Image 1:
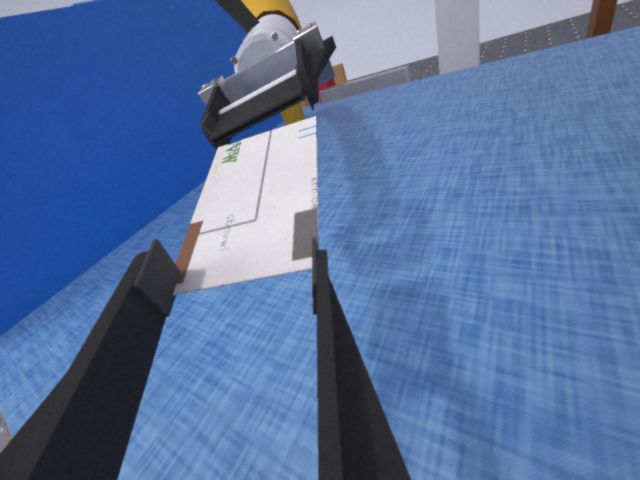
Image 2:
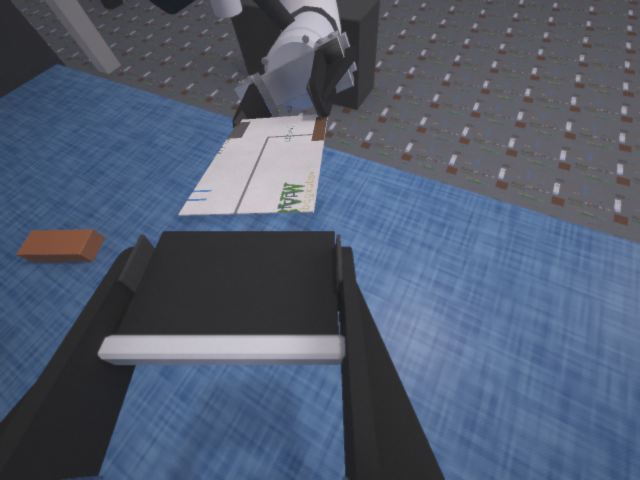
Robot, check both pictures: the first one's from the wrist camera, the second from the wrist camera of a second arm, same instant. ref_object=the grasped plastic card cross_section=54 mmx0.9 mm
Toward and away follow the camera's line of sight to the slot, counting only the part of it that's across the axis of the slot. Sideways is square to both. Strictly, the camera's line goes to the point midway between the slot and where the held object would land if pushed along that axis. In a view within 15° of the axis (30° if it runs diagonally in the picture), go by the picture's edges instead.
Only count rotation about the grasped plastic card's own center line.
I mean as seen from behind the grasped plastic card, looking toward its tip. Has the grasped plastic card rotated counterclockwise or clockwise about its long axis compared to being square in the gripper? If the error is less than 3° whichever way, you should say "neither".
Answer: counterclockwise
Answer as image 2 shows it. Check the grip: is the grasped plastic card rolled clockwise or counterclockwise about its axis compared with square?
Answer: clockwise
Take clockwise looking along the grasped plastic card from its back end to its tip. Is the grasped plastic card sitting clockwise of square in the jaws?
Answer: no
